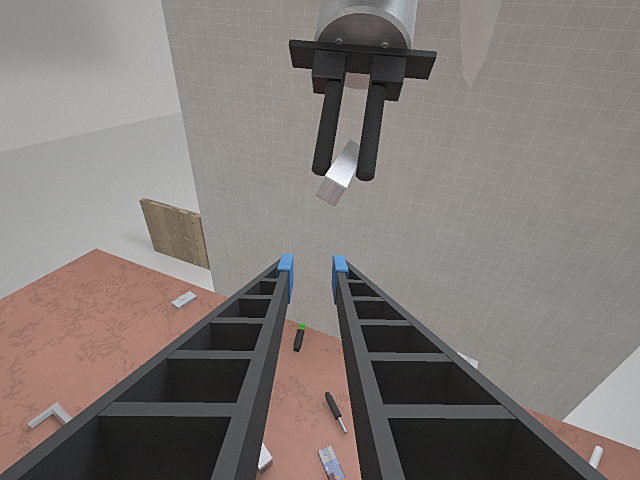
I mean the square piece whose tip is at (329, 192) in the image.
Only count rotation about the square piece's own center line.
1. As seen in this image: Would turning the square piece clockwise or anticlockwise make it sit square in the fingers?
anticlockwise
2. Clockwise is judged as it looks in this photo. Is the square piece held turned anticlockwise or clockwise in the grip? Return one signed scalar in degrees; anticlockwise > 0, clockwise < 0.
-22
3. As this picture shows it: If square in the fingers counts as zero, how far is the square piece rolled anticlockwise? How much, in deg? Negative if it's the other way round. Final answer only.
-22
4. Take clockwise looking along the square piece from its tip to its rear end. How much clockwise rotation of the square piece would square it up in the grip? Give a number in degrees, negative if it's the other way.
-22
